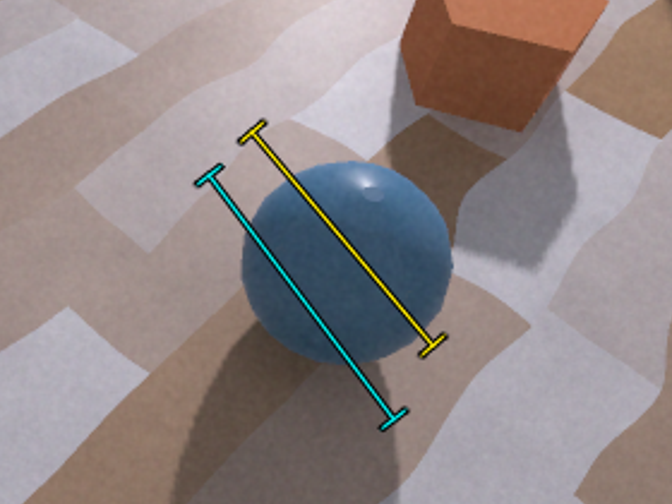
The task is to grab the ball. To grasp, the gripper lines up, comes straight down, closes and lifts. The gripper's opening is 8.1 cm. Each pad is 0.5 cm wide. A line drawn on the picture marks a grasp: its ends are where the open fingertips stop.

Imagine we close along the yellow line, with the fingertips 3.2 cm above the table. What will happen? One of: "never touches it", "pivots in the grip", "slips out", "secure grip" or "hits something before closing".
secure grip
